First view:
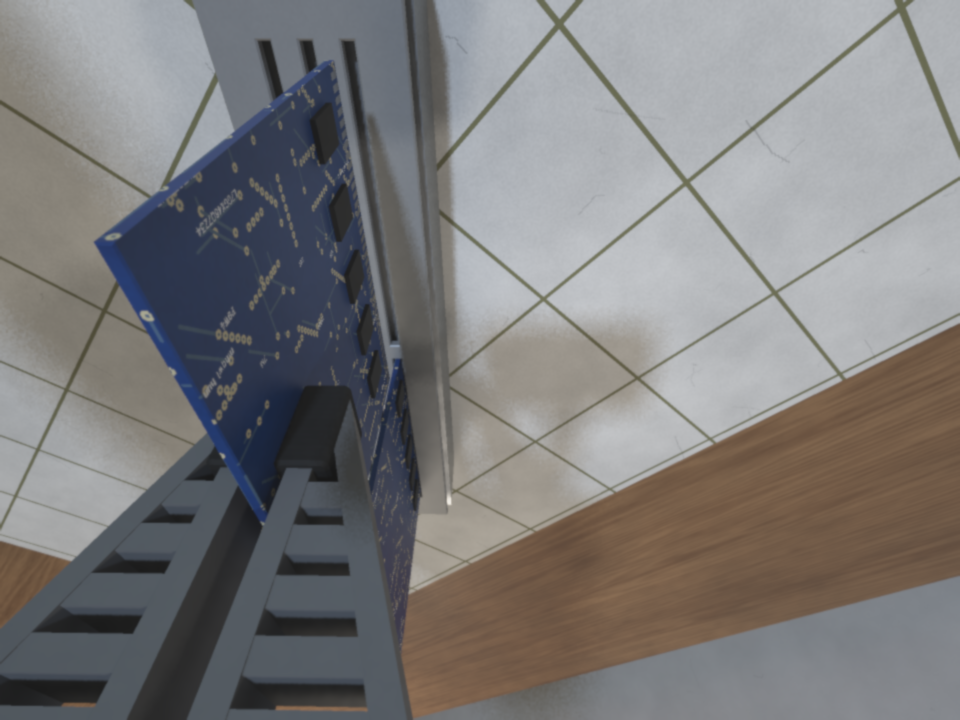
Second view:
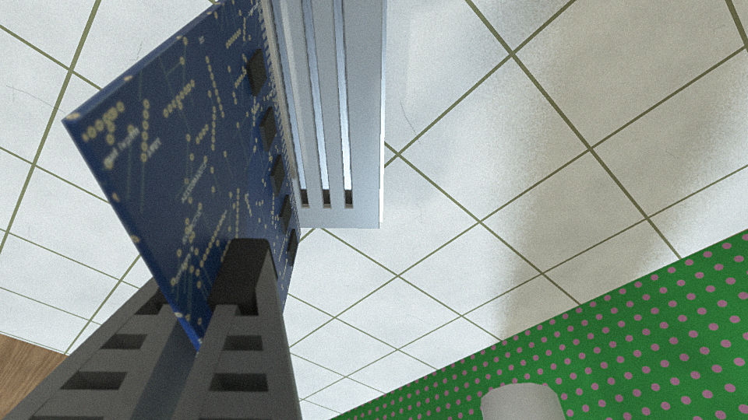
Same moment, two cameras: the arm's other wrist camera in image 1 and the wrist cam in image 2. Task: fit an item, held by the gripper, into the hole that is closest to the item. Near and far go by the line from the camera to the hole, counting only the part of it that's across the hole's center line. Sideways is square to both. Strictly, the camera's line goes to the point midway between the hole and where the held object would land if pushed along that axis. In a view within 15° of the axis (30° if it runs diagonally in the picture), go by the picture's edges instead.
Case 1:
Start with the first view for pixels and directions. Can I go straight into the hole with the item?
Yes. It's lined up and straight, so slide it straight in.
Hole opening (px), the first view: [376, 226]
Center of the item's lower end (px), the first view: [365, 256]
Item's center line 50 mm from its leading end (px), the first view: [305, 415]
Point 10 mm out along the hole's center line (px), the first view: [369, 245]
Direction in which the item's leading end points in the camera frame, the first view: [0.01, -0.67, 0.74]
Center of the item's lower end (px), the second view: [281, 134]
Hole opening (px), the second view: [290, 111]
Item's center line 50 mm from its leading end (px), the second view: [232, 262]
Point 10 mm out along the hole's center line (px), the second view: [284, 126]
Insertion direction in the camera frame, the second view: [0.01, -0.66, 0.75]
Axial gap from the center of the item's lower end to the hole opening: 0.0149 m
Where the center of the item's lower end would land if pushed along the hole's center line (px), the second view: [290, 111]
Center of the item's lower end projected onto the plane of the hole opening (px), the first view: [376, 227]

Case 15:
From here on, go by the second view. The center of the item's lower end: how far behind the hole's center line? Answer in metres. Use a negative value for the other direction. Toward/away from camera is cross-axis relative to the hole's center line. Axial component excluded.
-0.0002
